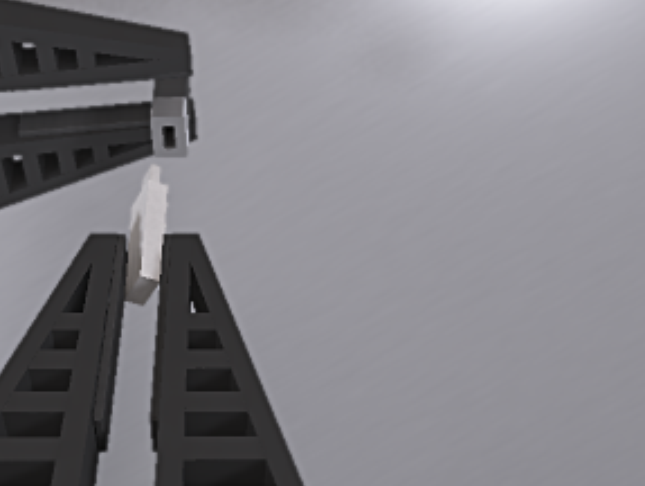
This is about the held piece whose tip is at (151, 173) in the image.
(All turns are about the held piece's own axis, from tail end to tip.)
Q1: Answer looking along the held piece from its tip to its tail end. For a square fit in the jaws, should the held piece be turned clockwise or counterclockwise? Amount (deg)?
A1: 26° clockwise

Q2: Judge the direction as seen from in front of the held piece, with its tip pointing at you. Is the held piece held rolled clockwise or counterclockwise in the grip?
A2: counterclockwise

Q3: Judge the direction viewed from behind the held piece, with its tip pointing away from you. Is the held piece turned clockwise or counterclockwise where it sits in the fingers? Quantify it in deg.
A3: 26° clockwise

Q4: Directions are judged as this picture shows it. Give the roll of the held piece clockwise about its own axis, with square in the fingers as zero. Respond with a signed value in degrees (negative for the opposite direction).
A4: 26
